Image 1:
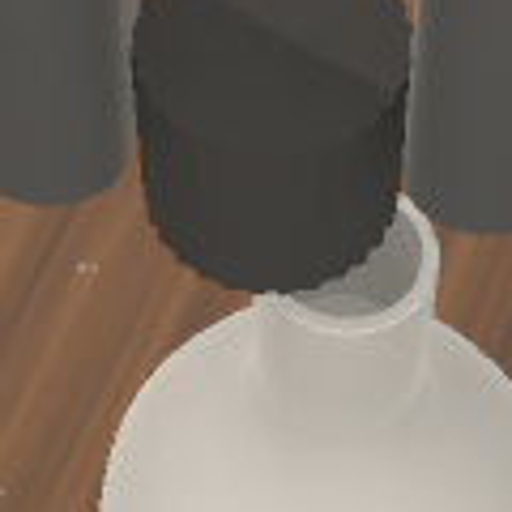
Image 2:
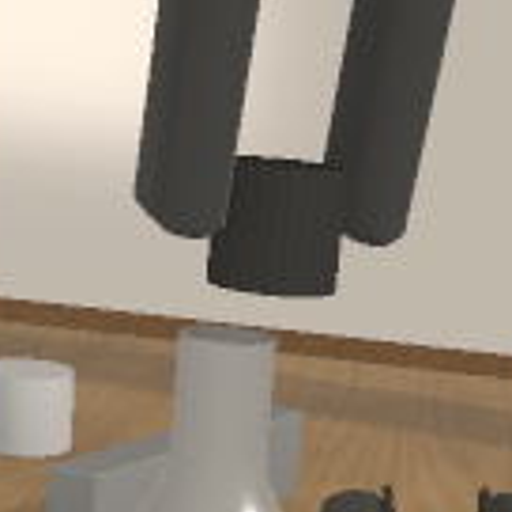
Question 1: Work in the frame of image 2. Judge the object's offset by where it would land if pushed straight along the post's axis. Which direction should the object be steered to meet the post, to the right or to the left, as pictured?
It should be steered to the left.

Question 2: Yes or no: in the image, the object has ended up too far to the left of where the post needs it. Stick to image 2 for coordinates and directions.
No

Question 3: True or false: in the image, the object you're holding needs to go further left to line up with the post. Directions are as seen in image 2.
True

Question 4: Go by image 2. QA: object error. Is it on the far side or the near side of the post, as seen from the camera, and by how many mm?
Far side, 1.8 mm

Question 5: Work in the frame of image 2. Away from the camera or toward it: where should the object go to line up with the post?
Toward it

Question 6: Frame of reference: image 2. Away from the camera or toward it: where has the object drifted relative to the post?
Away from it
